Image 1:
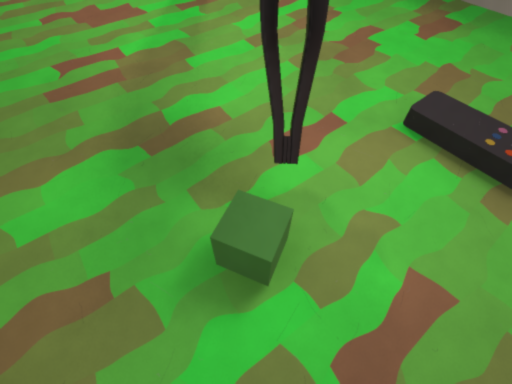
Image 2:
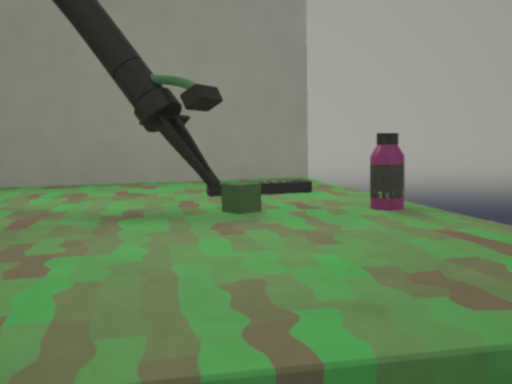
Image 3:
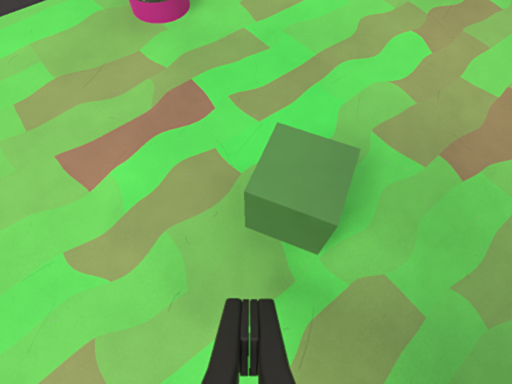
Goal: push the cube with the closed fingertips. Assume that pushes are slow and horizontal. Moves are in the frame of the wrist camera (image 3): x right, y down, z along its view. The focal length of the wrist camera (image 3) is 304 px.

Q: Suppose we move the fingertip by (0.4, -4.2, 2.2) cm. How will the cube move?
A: It slides, and turns clockwise by about 20° (seen from above).

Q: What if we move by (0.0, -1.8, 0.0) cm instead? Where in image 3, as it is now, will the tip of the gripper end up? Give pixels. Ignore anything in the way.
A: (249, 261)
